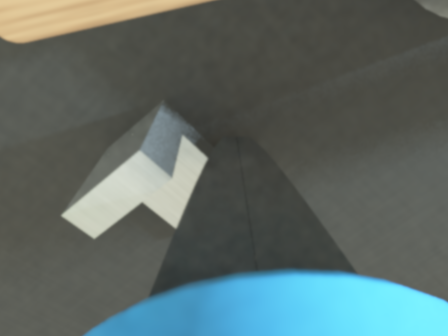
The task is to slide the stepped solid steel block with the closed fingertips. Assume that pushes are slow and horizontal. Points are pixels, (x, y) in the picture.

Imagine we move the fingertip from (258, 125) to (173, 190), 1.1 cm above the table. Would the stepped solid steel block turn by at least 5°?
Yes
